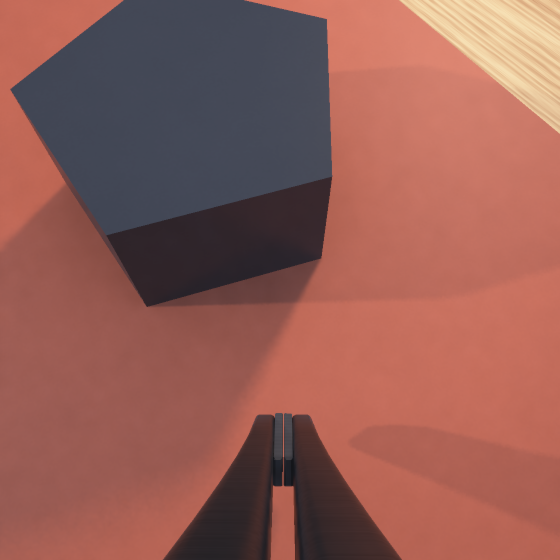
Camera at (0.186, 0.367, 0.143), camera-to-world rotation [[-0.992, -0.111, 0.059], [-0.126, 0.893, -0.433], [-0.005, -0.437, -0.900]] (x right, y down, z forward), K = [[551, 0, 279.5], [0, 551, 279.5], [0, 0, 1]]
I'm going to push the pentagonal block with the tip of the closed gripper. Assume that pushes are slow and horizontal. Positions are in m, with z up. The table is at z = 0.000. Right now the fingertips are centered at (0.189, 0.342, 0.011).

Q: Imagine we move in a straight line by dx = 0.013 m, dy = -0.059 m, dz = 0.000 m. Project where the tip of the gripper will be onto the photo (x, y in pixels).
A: (263, 210)

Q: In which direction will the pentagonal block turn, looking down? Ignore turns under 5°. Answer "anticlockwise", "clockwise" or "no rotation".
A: anticlockwise

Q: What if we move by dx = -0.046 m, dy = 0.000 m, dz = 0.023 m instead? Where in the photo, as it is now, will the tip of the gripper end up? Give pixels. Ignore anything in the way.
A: (521, 431)
